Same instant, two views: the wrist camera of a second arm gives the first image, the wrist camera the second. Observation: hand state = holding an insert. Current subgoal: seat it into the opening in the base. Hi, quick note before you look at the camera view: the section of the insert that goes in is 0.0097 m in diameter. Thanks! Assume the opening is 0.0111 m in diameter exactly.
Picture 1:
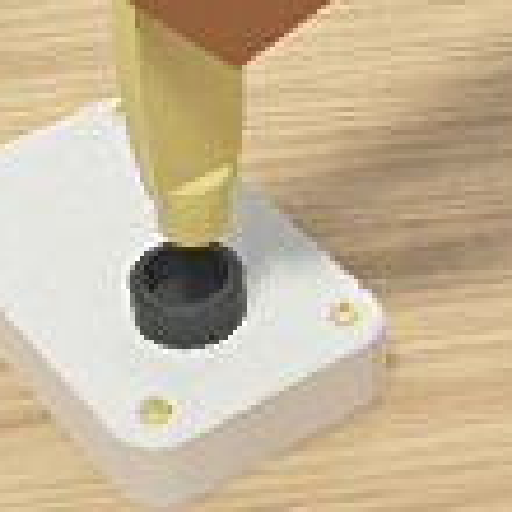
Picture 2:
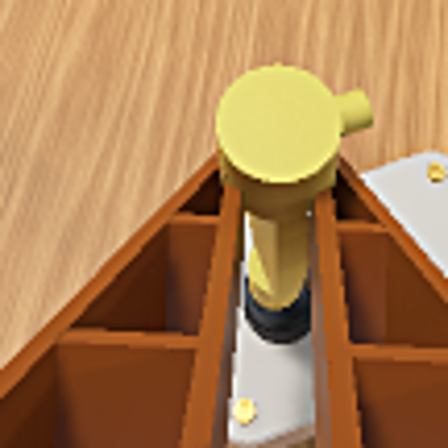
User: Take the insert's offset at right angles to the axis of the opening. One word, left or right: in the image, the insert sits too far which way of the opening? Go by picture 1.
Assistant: right
